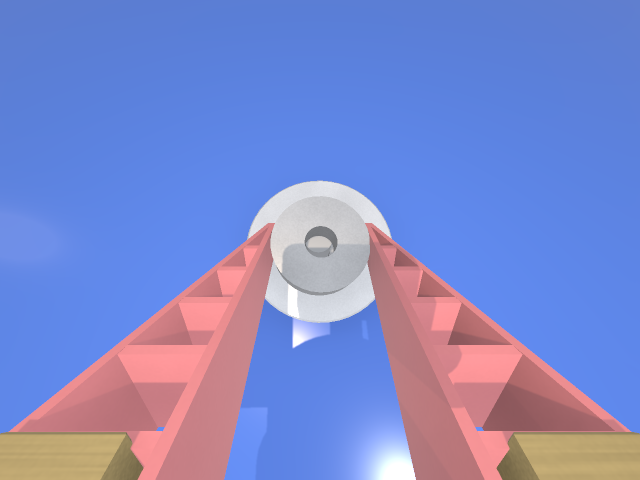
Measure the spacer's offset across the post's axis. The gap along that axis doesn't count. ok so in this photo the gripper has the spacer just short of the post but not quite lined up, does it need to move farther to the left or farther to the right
farther to the left
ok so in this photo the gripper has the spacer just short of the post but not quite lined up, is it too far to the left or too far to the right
too far to the right
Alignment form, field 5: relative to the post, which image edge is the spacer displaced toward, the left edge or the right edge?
Right edge
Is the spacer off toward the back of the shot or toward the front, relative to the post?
Toward the front
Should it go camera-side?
No.
